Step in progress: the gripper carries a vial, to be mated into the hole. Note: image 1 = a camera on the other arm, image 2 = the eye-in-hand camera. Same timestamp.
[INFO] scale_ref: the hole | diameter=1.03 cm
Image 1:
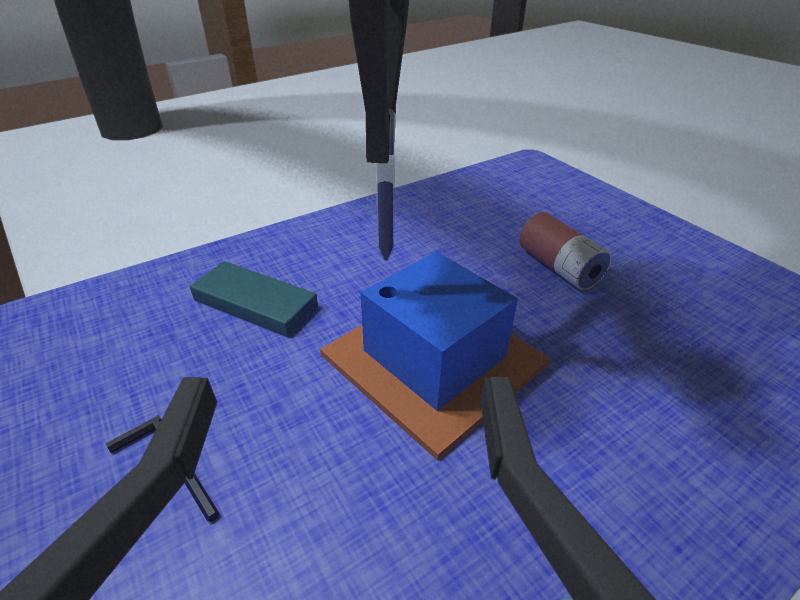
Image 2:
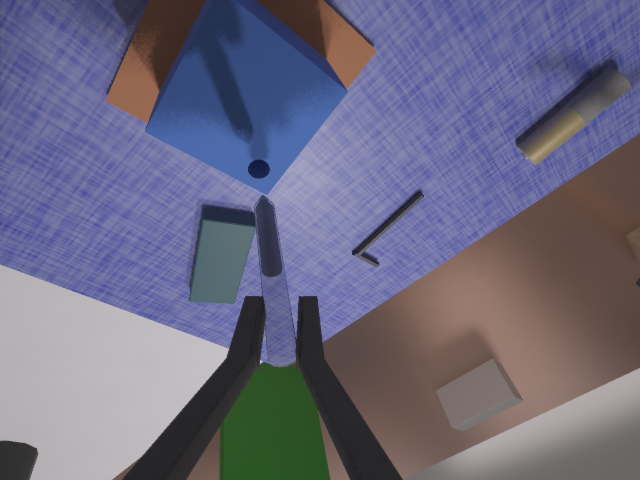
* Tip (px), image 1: [386, 260]
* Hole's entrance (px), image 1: [388, 292]
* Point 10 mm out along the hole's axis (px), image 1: [388, 277]
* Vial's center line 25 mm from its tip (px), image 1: [385, 218]
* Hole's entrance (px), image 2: [258, 169]
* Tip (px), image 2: [263, 197]
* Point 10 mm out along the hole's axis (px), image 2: [260, 180]
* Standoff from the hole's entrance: 21.6 mm
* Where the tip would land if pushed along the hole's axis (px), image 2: [259, 170]
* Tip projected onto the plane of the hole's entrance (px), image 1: [386, 292]
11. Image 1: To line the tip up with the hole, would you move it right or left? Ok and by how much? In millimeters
0.9 mm right
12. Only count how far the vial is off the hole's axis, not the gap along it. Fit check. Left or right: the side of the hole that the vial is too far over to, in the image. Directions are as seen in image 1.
Left
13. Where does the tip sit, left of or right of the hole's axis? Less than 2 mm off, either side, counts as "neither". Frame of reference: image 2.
neither
